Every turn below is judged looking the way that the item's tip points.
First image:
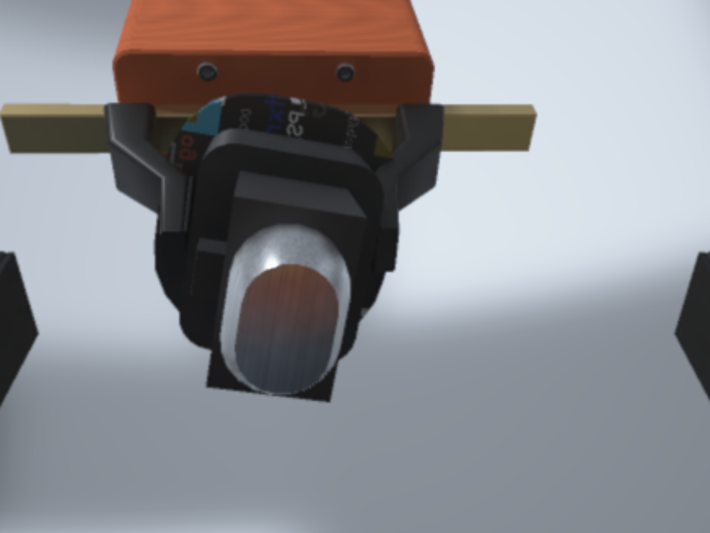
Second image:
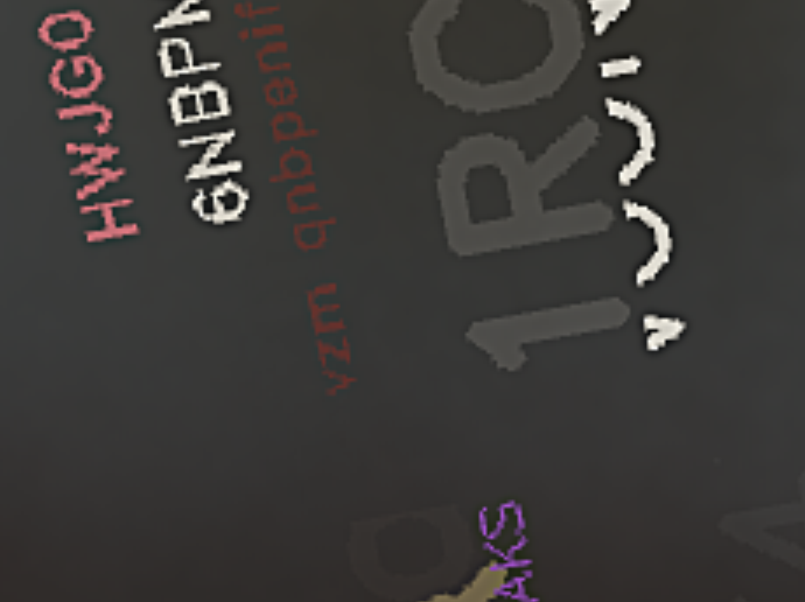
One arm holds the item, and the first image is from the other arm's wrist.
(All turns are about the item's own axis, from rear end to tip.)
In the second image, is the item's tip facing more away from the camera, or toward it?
away

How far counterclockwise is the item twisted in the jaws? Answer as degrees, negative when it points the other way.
10
